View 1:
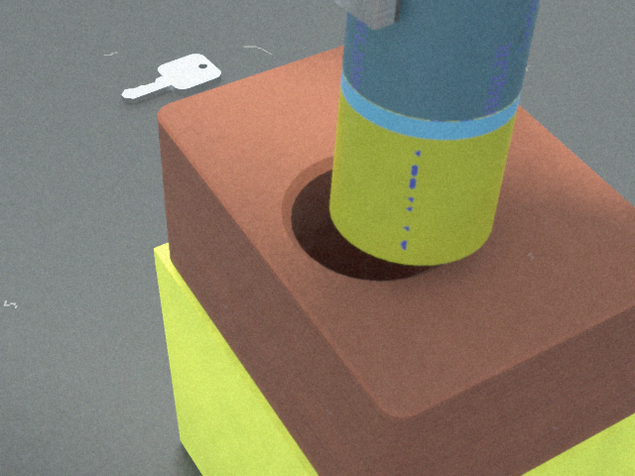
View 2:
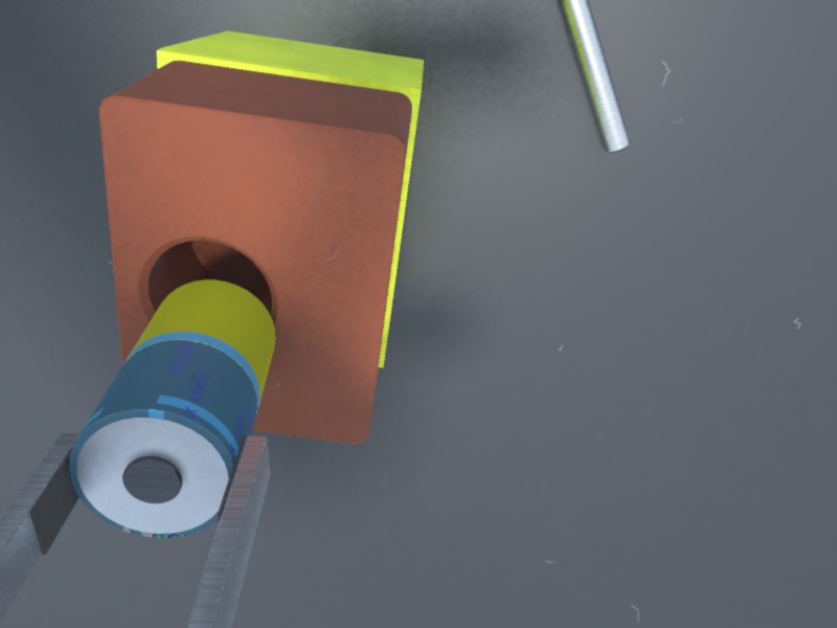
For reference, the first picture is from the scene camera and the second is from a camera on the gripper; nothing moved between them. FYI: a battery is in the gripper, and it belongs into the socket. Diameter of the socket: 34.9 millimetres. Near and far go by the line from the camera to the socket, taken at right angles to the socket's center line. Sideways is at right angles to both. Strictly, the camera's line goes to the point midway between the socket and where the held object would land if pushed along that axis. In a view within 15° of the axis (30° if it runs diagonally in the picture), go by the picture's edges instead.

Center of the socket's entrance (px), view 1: (374, 212)
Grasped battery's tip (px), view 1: (410, 212)
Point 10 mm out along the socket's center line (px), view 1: (378, 176)
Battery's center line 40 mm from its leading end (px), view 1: (437, 38)
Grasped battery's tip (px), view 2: (215, 333)
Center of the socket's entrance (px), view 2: (208, 300)
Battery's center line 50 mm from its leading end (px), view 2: (168, 444)
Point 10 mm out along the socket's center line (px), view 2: (197, 318)
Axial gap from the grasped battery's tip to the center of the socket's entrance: 4.7 mm
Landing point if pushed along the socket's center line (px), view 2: (220, 324)
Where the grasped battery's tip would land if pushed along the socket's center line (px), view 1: (408, 228)
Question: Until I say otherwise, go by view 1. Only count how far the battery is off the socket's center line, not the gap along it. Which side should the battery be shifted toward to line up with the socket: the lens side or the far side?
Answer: the far side
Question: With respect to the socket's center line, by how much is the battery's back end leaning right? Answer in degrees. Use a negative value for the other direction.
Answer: 1
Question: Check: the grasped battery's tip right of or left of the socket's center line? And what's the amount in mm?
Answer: Right, 7.3 mm
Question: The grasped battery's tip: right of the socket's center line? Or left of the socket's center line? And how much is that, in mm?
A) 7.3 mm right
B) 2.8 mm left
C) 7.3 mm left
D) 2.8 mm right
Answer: A
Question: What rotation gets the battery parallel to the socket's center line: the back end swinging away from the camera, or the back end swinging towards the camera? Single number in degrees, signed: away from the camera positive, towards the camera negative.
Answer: -6
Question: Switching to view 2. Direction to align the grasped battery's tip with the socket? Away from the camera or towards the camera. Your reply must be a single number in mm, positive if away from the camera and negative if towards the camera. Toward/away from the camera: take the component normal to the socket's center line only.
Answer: -5.4
